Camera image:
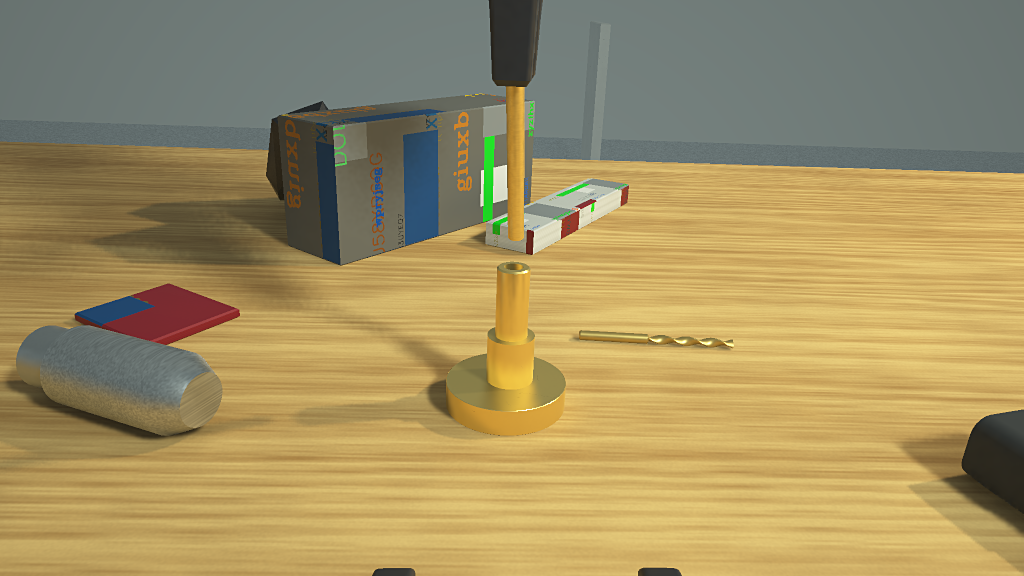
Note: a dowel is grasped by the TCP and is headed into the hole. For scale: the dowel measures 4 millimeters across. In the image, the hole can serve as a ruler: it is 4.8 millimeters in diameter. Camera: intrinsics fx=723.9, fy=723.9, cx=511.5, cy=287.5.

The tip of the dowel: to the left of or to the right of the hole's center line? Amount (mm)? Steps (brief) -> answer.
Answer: Tip at (515, 236), hole at (513, 266)
Gap along the axis ≈ 8.0 mm
Pushed straight in, it lands at (514, 266)
Its miss has a component of 0.9 px to the right
Scale that way ≈ 3.95 px/mm
Offset = 0.9 / 3.95 = 0.2 mm
Answer: right, 0.2 mm
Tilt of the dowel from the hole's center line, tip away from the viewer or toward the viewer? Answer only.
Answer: away
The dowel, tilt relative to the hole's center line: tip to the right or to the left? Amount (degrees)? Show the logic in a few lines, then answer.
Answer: Tip at (515, 236)
30 mm back along its center line: (515, 125)
If it were straight, that would be at (520, 114)
The difference has a component of 4.9 px to the left
At about 4.38 px/mm, that's 4.9 / 4.38 = 1.1 mm
Its upper end leans asin(1.1 / 30) = 2° that way, so its tip points to the right
Answer: right, 2°
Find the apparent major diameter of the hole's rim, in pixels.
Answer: 19 px
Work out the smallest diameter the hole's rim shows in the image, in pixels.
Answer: 7 px
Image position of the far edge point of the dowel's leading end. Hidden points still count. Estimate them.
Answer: (516, 232)
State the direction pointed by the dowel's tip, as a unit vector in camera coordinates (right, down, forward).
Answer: [0.01, 0.78, 0.62]
